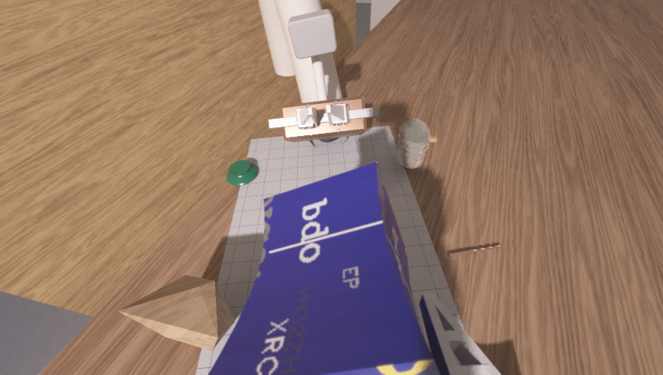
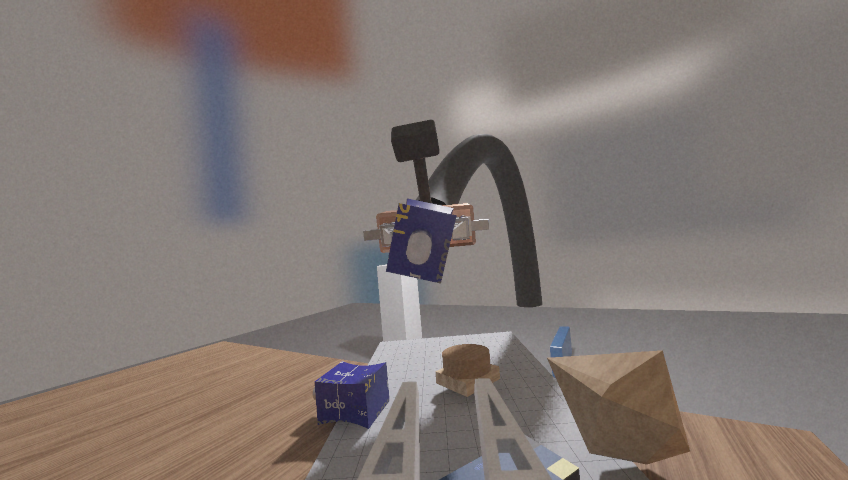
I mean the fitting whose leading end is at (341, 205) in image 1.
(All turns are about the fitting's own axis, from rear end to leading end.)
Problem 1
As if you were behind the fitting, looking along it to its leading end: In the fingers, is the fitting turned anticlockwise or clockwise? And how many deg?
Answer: 18° anticlockwise
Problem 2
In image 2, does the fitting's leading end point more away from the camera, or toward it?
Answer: Toward
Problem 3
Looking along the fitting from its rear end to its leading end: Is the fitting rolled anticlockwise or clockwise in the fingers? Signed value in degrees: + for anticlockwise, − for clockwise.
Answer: 18
